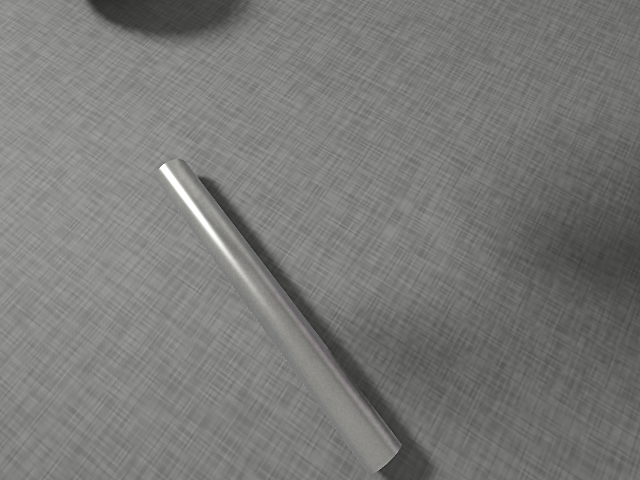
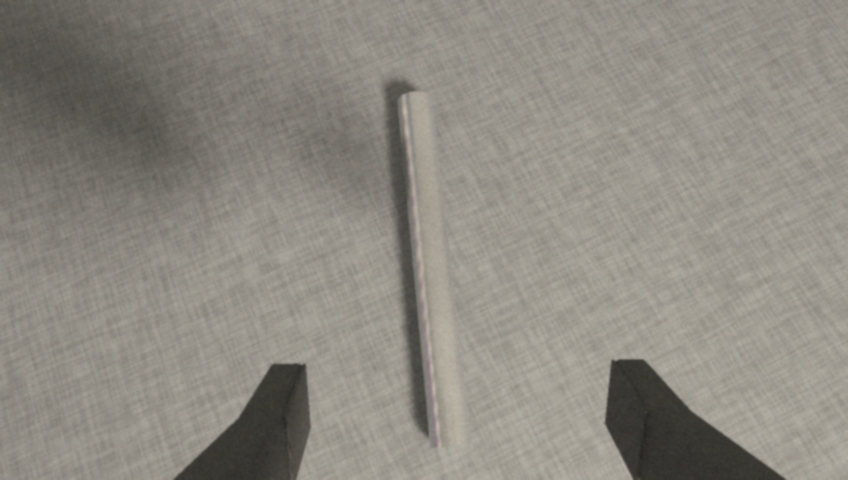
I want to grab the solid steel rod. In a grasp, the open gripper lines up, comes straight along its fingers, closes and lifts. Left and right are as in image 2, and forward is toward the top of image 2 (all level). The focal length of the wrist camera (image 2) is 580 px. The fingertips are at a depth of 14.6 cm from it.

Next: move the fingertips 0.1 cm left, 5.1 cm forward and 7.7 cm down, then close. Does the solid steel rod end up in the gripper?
No
